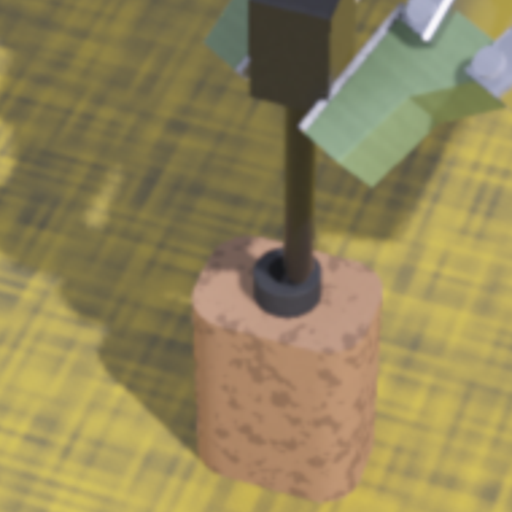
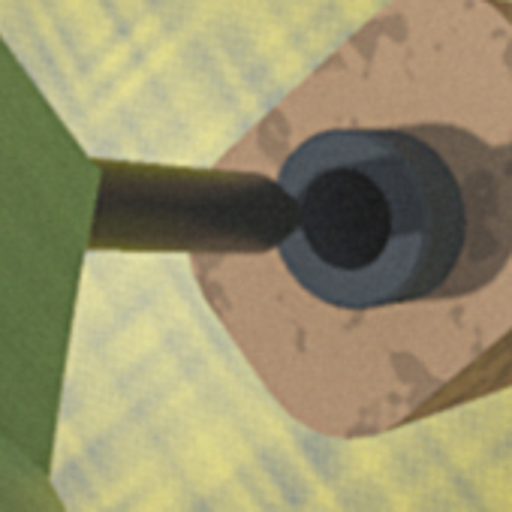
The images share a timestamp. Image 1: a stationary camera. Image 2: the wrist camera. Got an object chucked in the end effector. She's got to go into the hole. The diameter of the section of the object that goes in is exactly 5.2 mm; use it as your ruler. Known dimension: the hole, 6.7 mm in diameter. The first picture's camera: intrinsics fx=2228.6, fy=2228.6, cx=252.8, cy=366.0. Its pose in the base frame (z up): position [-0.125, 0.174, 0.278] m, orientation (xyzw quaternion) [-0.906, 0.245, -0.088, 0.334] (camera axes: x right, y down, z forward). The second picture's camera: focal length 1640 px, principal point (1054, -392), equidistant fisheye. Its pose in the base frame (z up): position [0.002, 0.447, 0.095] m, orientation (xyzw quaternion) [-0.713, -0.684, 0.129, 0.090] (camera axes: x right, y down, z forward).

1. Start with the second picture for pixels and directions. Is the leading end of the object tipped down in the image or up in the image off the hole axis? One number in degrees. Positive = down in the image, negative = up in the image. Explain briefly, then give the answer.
Leading end at (282, 214)
10 mm back along its center line: (190, 210)
If it were straight, that would be at (199, 218)
The difference has a component of 8.8 px up in the image
At about 17.11 px/mm, that's 8.8 / 17.11 = 0.5 mm
Its tail end leans asin(0.5 / 10) = 3° that way, so its leading end points down in the image
Answer: +3
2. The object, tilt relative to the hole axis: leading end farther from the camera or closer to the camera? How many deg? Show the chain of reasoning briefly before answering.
If it were straight, the object would be seen about 30° from end-on
It's seen about 34° from end-on
Its tail end leans 34 - 30 = 4° farther from the camera, so its leading end points closer to the camera
Answer: 4° closer
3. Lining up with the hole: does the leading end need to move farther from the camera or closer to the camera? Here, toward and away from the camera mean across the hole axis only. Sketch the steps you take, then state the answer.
The second picture: leading end at (282, 214), hole at (345, 219)
The first picture: leading end at (298, 277), hole at (287, 269)
Let g be the gap along the axis, d the offset away from the second picture's camera, and s the offset downward in the second picture
s ≈ -0.6 mm
In the second picture it looks 4.0 mm out along the axis: 0.47 g + 0.88 d = 4.0
In the first picture it looks -1.2 mm out along the axis: 0.68 g - 0.57 d + 0.46 s = -1.2
Solving: g = 1.7 mm, d = 3.6 mm
Answer: Closer
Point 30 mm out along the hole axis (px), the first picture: (288, 142)
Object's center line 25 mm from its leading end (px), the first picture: (300, 180)
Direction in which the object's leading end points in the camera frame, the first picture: [0.01, 0.59, 0.81]
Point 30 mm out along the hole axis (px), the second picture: (62, 234)
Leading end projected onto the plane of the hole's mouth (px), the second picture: (295, 213)
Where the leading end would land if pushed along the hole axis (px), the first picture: (298, 283)
